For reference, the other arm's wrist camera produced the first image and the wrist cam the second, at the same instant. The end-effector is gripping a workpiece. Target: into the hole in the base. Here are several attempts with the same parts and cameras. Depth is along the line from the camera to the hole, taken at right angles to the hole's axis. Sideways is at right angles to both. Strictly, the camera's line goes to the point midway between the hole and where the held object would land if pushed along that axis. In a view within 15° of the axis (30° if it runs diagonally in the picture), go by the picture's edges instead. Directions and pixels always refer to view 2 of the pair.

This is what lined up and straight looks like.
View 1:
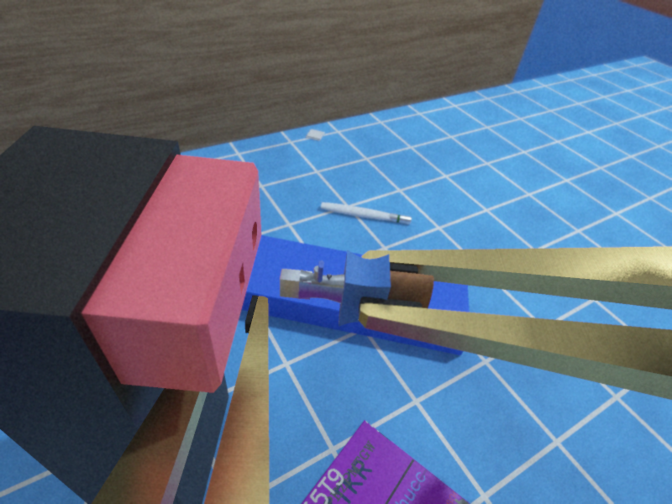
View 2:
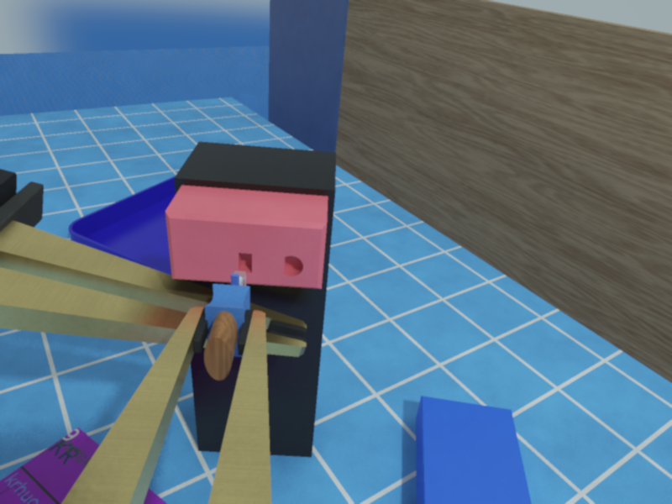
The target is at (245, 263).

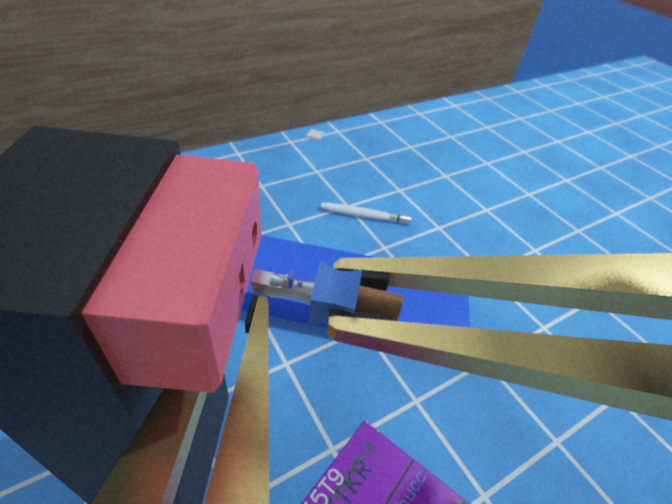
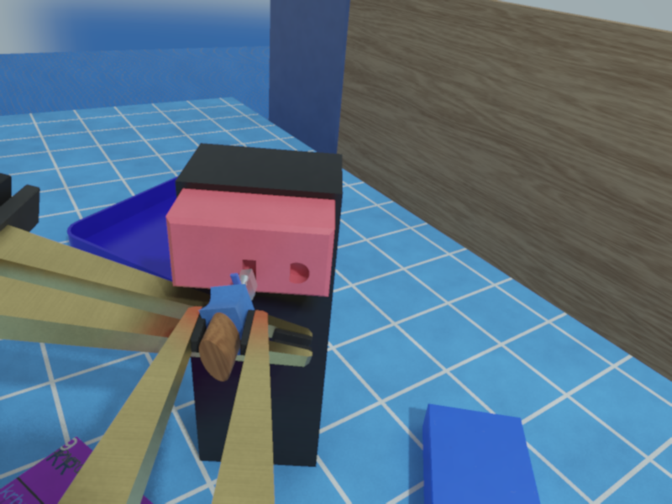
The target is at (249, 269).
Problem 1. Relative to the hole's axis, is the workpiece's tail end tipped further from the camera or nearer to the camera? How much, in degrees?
Further, 4.2°
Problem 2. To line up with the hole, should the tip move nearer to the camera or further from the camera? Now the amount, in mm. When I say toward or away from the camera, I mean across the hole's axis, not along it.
Nearer, 0.9 mm
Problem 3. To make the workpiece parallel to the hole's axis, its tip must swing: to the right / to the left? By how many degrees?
Left, 5.2°

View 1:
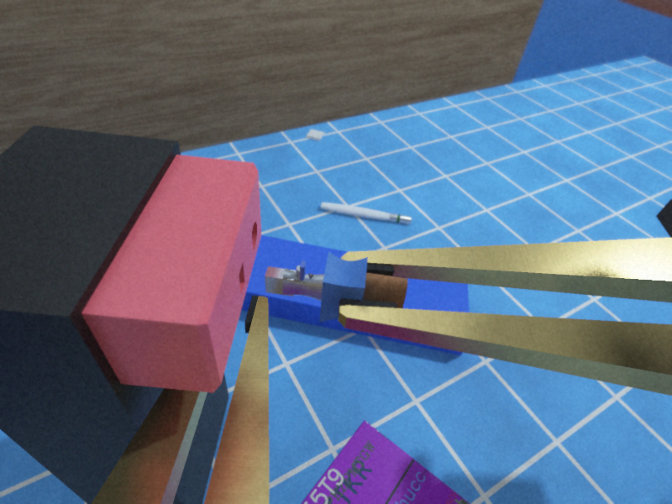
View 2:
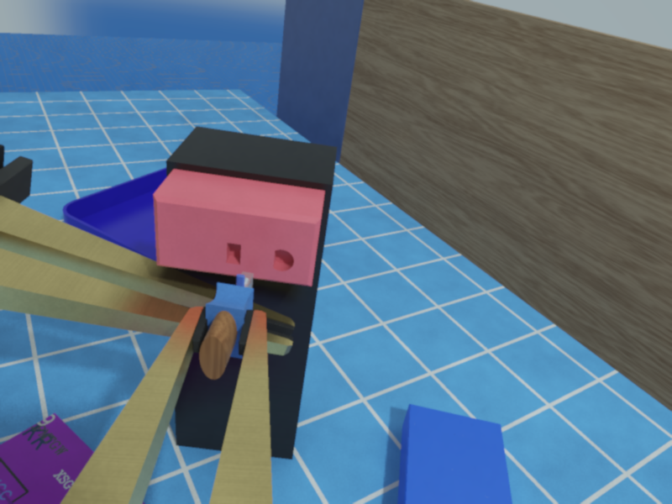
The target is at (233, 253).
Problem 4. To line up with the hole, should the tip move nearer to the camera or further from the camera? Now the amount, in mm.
Nearer, 4.9 mm
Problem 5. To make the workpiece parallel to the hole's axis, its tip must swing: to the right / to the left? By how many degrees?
Left, 3.6°
